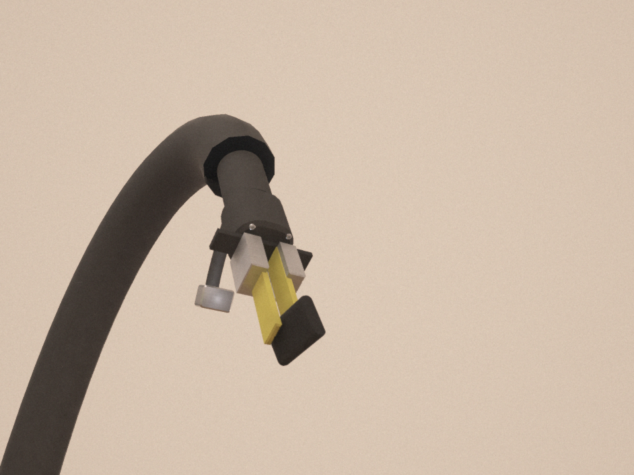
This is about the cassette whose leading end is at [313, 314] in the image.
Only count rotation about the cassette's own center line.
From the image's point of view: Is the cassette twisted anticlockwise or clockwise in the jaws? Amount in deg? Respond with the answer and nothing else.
22° anticlockwise
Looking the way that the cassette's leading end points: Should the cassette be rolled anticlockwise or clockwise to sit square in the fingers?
Anticlockwise
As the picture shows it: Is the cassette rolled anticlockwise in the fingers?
Yes
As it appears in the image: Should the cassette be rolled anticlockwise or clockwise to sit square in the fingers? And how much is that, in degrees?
22° clockwise
